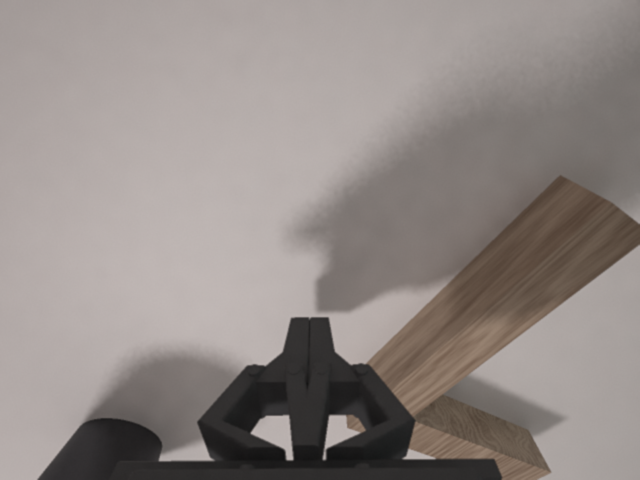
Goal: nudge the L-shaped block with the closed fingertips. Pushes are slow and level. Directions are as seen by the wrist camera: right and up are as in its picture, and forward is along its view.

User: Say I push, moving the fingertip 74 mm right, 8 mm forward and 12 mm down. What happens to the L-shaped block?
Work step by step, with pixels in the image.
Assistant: The push goes from [310, 333] to [459, 353].
In the image, it goes mostly right.
The center of mass is at [459, 381]. Projected to the push's height, it's at [461, 385].
The push's line passes above the center of mass.
Pushing right, above the center of mass, turns it clockwise.
Answer: It slides, and turns clockwise by about 15° (seen from above).
